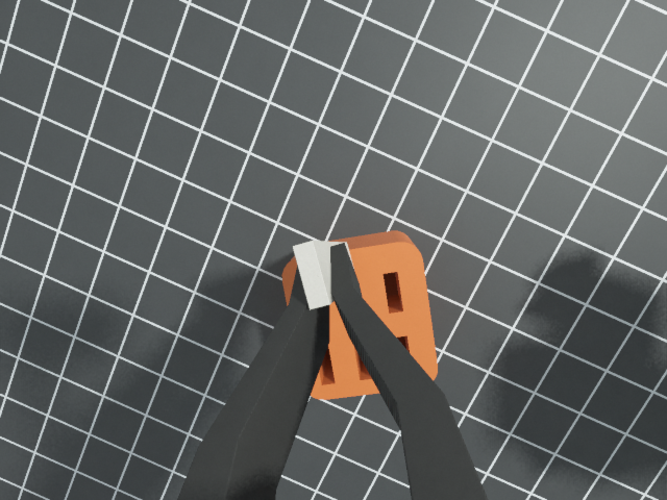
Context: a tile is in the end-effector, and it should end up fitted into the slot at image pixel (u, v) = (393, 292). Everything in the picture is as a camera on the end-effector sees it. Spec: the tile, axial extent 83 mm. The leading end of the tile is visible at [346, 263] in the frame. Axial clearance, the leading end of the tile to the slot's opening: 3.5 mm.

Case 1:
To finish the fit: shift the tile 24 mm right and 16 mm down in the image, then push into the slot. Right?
Not yet. Swing the tile's tail end 5 degrees right and 9 degrees down in the image, pivoting on its tip. Roll it 7 degrees clockwise, as seen from its tail end. Then make that move, and guide it straight in.
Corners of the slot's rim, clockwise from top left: [382, 273], [397, 271], [403, 311], [389, 313]
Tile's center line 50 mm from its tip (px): [329, 269]
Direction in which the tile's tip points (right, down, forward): [0.16, -0.01, 0.99]
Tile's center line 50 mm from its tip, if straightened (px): [340, 289]
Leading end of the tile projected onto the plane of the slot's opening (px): [346, 262]
